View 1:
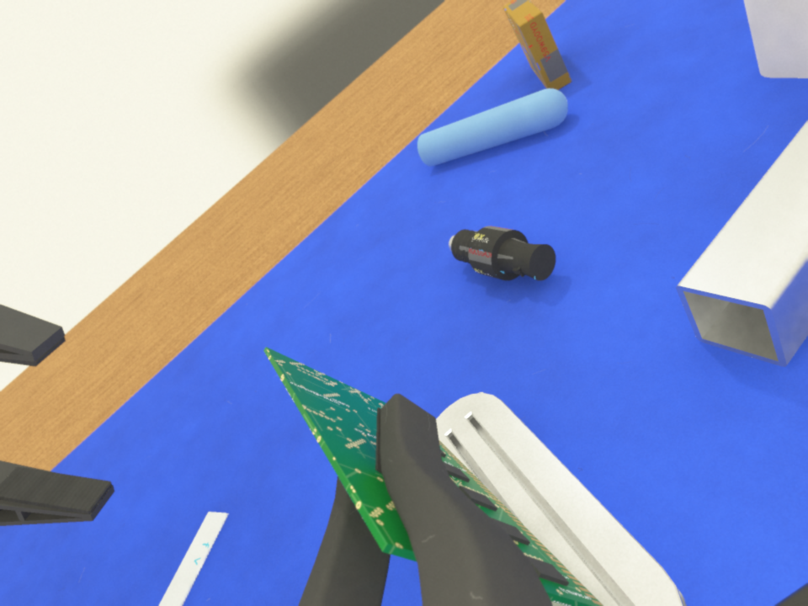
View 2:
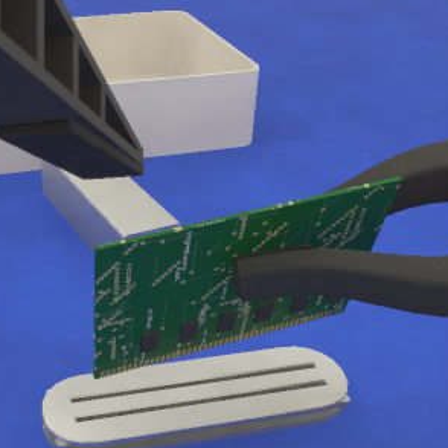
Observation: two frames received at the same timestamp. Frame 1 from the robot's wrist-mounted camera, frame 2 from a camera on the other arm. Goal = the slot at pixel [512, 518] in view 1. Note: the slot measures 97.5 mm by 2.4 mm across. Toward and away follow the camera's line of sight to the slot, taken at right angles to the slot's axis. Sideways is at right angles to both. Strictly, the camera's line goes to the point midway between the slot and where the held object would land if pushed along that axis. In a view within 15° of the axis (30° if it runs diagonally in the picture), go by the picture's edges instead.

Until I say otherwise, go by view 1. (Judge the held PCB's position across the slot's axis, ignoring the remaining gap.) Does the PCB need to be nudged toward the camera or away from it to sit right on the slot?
Away from it

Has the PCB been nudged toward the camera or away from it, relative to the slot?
Toward it

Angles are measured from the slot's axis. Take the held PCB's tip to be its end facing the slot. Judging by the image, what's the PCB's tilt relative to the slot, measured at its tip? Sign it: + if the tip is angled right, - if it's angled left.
17°

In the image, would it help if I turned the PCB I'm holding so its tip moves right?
No

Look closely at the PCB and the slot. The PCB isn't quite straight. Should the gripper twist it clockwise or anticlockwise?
clockwise

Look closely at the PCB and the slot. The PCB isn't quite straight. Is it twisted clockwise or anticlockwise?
anticlockwise

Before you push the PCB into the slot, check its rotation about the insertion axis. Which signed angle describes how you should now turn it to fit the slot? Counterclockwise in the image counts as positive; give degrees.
-7°

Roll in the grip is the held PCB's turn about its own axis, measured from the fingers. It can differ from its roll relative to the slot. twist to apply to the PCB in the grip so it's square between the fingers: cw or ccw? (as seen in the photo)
cw

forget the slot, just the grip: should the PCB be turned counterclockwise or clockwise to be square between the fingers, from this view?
clockwise

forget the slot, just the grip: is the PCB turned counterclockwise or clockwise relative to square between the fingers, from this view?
counterclockwise
